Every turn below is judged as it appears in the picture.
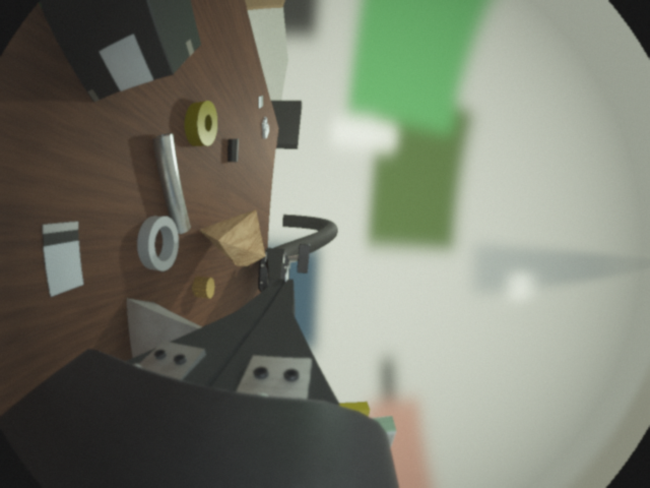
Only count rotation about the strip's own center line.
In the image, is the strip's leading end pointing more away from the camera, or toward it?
Away
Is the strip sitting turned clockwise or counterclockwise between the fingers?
Clockwise
